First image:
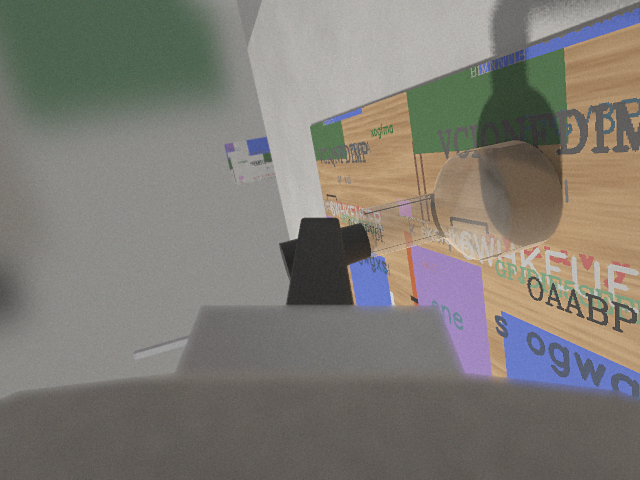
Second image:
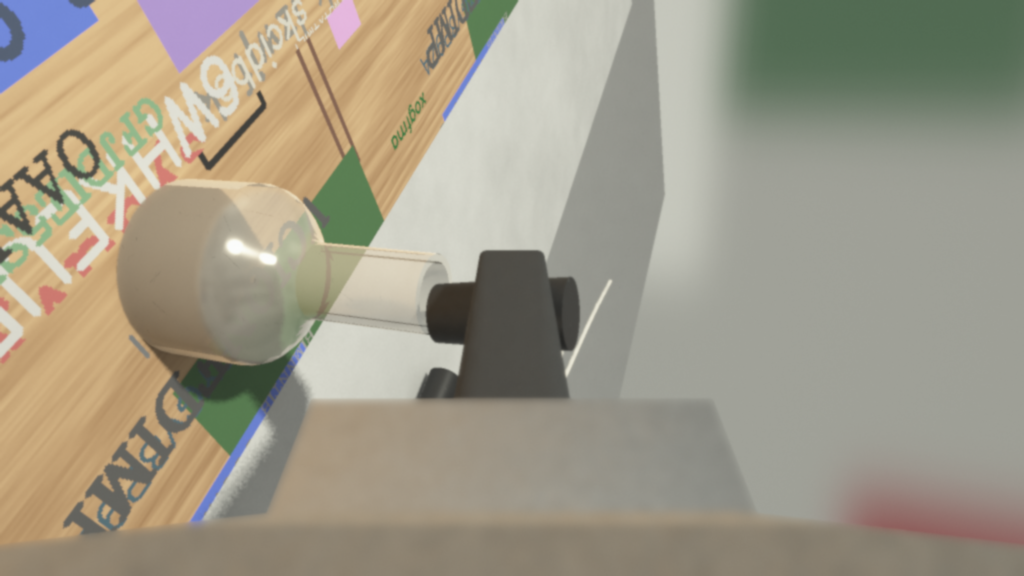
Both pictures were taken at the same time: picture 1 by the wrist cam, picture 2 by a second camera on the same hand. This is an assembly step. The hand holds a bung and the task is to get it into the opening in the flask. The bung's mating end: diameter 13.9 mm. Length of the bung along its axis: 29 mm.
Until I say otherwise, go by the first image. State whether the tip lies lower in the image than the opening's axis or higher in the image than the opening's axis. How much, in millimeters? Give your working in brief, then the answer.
Tip at [364, 240], opening at [366, 233]
Gap along the axis ≈ 3.4 mm
Pushed straight in, it lands at [372, 238]
Its miss has a component of 6.1 px down in the image
Scale that way ≈ 2.79 px/mm
Offset = 6.1 / 2.79 = 2.2 mm
So: lower, 2.2 mm
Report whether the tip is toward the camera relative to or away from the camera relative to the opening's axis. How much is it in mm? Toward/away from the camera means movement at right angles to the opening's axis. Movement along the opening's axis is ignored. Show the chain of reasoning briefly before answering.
The first image: tip at [364, 240], opening at [366, 233]
The second image: tip at [438, 313], opening at [434, 294]
Let g be the gap along the axis, d the offset away from the first image's camera, and s the offset downward in the first image
s ≈ 2.2 mm
In the first image it looks 1.2 mm out along the axis: 0.93 g + 0.36 d = 1.2
In the second image it looks 3.9 mm across the axis (down is positive): -0.9 d - 0.43 s = 3.9
Solving: g = 3.4 mm, d = -5.4 mm
So: toward, 5.4 mm
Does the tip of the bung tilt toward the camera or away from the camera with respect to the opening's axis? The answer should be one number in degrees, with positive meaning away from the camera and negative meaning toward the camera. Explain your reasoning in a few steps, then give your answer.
If it were straight, the bung would be seen about 69° from end-on
It's seen about 75° from end-on
Its tail end leans 75 - 69 = 6° away from the camera, so its tip points toward the camera
So: -6
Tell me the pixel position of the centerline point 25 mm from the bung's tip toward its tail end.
[295, 260]
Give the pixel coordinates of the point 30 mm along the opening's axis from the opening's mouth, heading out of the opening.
[287, 253]
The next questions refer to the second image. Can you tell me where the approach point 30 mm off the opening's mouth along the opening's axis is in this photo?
[567, 309]
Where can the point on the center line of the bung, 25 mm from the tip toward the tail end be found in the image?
[553, 313]
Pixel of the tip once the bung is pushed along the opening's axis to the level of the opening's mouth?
[424, 311]
